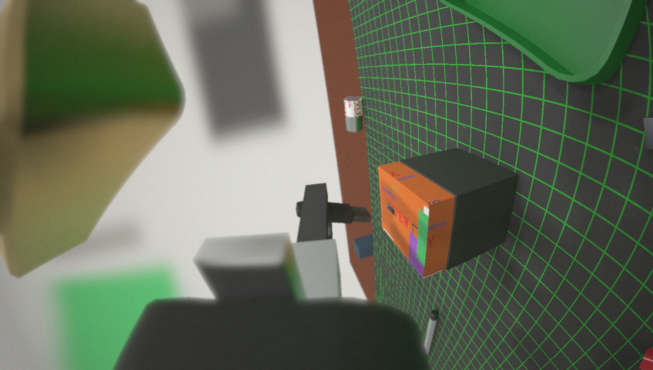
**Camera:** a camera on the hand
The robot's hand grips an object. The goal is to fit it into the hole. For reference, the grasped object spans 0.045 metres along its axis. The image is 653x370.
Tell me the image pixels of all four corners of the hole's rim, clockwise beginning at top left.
(386, 201), (394, 209), (394, 216), (386, 207)
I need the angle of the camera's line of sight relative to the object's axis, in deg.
65 deg
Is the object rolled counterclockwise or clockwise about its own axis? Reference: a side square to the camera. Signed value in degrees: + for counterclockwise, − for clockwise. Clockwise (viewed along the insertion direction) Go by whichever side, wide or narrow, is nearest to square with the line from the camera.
-29
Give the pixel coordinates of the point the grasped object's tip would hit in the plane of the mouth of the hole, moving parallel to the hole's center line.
(391, 208)
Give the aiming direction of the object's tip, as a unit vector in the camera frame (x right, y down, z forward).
[0.96, 0.11, 0.26]
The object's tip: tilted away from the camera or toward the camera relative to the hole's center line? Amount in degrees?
away, 11 deg
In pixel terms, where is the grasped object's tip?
(367, 214)
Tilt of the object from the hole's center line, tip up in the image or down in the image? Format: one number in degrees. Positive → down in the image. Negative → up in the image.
17
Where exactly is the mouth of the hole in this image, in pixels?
(390, 208)
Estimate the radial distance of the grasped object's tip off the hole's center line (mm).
1 mm
